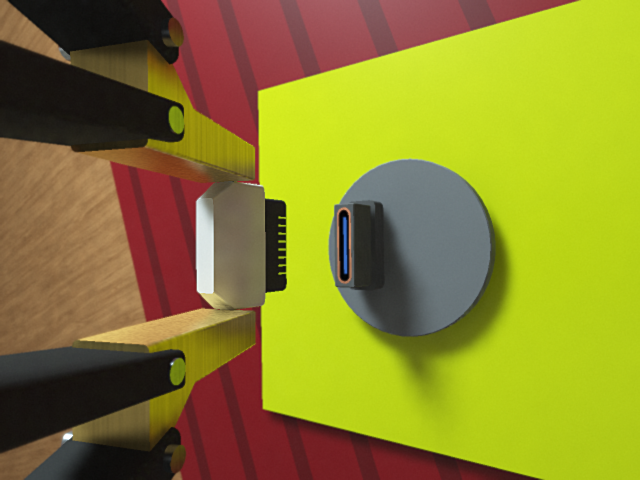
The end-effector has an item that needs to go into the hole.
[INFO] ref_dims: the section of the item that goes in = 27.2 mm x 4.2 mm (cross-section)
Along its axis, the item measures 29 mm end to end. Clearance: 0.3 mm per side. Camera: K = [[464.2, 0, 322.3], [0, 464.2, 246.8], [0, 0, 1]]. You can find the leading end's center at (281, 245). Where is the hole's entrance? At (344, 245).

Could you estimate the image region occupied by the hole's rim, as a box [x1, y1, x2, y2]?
[338, 210, 349, 280]
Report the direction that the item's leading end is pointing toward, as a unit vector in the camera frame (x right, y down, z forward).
[0.58, -0.01, 0.82]
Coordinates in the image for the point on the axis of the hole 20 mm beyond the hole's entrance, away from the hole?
(313, 245)
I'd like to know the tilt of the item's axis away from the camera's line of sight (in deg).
40 degrees
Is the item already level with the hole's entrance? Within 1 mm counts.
no
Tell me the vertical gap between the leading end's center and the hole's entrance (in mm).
45 mm
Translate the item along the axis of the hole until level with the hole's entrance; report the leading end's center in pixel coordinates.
(358, 245)
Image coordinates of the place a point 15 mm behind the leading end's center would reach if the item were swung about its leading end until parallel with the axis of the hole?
(246, 245)
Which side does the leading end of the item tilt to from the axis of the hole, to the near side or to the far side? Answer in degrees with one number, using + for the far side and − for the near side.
0
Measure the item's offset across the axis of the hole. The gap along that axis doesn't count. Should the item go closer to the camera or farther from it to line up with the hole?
Farther
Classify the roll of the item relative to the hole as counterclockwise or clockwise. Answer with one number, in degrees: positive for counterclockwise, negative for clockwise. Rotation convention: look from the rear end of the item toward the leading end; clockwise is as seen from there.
-1
